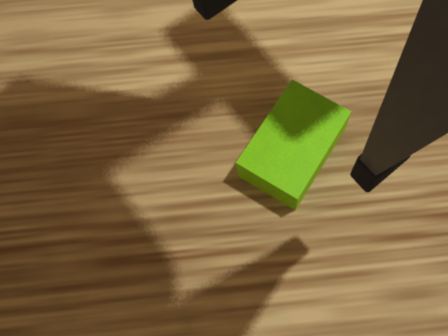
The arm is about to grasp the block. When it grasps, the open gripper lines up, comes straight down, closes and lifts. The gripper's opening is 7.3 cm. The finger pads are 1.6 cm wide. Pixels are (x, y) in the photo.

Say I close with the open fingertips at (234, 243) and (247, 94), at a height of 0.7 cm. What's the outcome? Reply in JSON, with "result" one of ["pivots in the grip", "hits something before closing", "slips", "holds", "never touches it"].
{"result": "slips"}
